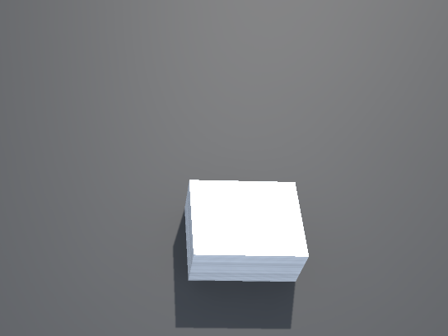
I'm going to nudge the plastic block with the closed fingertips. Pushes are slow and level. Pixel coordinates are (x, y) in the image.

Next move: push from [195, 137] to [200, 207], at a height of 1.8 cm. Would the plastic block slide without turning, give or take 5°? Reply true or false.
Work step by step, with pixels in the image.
In the image, it goes mostly down.
The center of mass is at [242, 230]. Projected to the push's height, it's at [244, 222].
The push's line passes left of the center of mass.
Pushing down, left of the center of mass, turns it counterclockwise.
Answer: false
